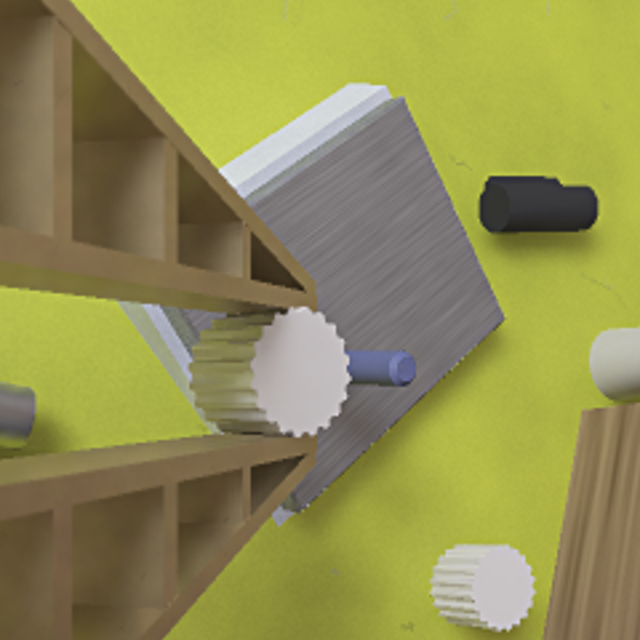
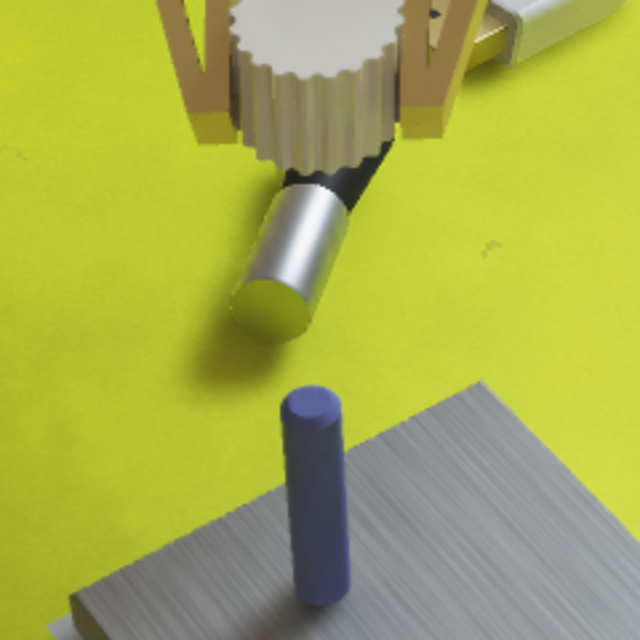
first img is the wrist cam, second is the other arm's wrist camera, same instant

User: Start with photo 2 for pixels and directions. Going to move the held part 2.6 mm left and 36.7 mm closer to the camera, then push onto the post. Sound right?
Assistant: Not yet. Tilt the held part's back end 5 deg farther from the camera, pivoting on its leading end. Then make that move, and guide it straight on.
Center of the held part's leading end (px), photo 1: (239, 373)
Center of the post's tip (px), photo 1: (406, 369)
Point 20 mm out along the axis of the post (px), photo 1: (489, 371)
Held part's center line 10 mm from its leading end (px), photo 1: (283, 372)
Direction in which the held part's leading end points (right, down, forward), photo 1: [-0.73, 0.02, 0.69]
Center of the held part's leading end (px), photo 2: (317, 113)
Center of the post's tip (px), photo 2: (310, 401)
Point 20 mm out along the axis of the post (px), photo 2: (300, 259)
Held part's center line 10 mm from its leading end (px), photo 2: (317, 45)
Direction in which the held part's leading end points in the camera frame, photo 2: [0.16, 0.51, 0.85]
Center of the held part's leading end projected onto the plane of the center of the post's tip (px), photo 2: (319, 150)
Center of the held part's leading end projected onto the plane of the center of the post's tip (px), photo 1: (220, 373)
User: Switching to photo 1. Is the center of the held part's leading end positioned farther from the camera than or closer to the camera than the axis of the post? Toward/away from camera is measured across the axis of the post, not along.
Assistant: Closer
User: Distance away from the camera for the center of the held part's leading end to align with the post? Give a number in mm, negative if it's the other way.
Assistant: +36.8
